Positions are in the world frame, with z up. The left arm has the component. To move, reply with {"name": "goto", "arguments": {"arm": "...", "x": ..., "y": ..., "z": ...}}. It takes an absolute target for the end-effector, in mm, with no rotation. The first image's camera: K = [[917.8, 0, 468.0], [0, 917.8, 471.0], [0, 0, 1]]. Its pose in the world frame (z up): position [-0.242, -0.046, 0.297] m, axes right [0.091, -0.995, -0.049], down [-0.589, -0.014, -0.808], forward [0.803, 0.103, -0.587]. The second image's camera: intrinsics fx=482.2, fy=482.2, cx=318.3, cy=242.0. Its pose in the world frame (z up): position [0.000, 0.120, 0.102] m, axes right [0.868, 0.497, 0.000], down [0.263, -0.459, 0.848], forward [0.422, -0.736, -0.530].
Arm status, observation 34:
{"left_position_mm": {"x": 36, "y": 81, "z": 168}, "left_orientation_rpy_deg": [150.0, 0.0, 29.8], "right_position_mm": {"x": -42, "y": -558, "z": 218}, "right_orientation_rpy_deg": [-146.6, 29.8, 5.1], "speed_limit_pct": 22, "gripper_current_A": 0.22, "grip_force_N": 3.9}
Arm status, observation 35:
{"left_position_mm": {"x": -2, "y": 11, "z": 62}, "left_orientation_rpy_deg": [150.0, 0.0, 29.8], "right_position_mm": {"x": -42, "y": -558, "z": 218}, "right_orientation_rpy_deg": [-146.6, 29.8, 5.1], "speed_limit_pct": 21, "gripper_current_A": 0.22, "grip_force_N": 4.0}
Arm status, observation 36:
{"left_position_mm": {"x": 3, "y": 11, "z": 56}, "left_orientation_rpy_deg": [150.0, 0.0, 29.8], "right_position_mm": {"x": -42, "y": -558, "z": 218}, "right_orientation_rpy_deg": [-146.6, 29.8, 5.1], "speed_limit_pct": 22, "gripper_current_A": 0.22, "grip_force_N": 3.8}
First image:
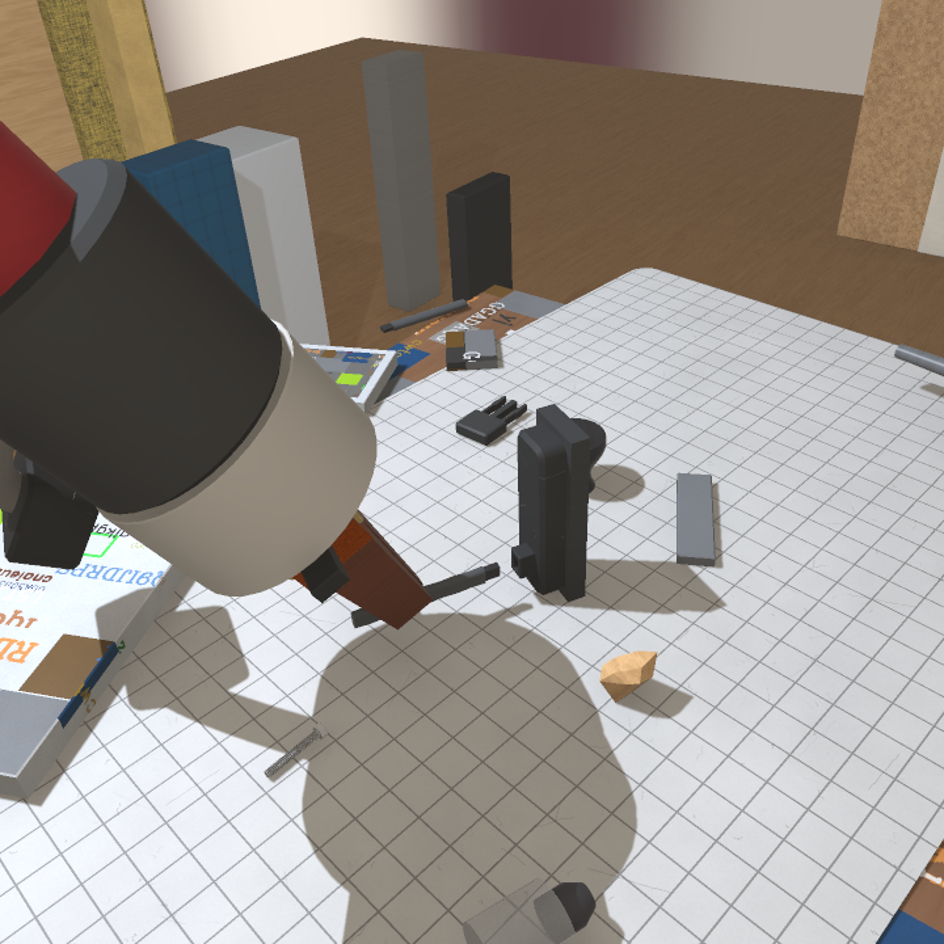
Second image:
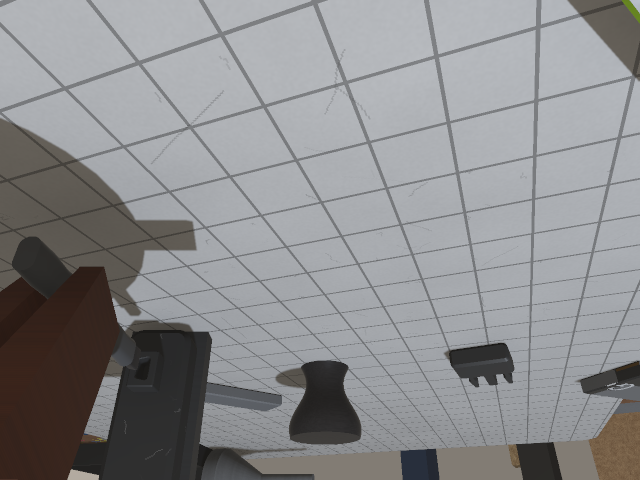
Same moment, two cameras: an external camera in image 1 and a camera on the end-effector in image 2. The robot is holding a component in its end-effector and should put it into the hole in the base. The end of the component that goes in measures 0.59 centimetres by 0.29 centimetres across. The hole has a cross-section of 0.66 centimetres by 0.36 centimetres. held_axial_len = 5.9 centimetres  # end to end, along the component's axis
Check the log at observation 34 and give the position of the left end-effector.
{"x": 36, "y": 81, "z": 168}
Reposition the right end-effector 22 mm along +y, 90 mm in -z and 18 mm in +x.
{"name": "goto", "arguments": {"arm": "right", "x": -24, "y": -536, "z": 128}}
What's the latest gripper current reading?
0.22 A
